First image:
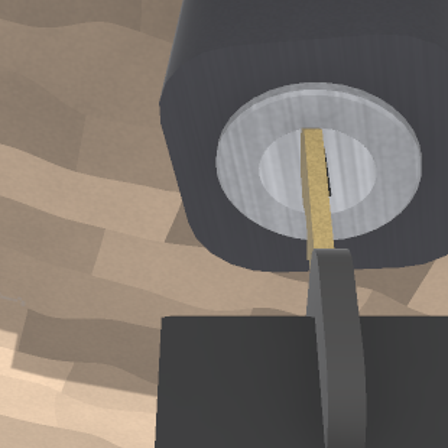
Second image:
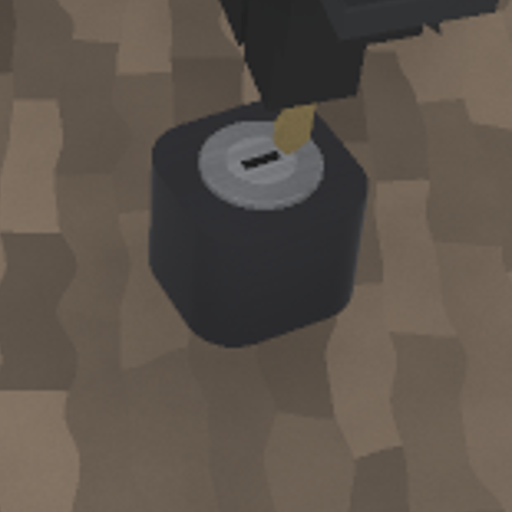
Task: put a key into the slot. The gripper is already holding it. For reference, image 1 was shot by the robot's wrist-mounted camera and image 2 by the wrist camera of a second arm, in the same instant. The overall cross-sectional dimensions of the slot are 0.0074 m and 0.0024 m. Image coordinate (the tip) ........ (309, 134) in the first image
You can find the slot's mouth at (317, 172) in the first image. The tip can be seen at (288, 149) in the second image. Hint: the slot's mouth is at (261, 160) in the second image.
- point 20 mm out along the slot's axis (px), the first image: (309, 313)
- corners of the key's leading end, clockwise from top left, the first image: (301, 127), (318, 127), (317, 142), (300, 142)
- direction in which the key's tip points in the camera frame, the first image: [0.00, -0.70, 0.71]
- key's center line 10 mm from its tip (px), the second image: (294, 112)
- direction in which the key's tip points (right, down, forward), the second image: [-0.03, 0.57, 0.82]
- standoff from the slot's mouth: 0 mm
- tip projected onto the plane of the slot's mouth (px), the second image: (288, 150)
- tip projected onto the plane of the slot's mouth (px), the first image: (309, 133)
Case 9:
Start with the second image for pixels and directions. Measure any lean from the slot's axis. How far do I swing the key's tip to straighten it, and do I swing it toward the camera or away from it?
6°, toward the camera
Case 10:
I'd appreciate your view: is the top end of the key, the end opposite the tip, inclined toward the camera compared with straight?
Yes
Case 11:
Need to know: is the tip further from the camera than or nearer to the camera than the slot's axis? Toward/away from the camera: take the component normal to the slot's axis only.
further
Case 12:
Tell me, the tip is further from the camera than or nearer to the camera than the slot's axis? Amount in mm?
further, 3 mm
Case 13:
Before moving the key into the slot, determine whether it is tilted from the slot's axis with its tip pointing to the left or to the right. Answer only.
left
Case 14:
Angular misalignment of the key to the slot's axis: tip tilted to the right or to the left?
left
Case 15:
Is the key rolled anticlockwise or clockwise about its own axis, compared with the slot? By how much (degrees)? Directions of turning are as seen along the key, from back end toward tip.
clockwise, 10°
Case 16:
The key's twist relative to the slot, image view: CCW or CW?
CW
